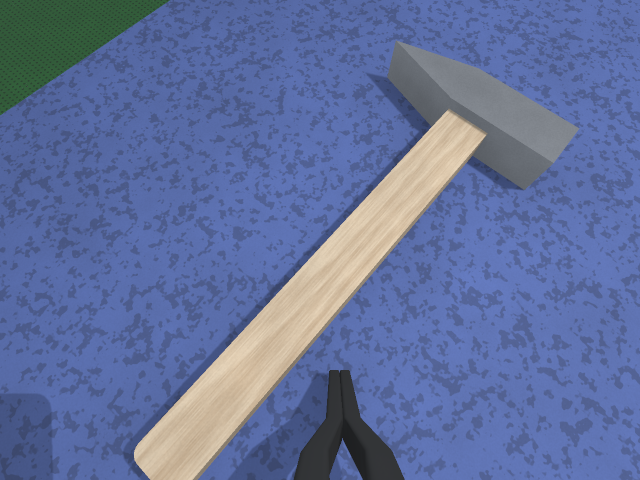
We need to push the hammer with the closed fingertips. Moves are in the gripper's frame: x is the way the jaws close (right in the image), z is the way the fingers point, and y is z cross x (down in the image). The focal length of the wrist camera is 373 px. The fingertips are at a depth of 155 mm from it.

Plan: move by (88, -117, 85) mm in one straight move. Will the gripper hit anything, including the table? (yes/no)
yes
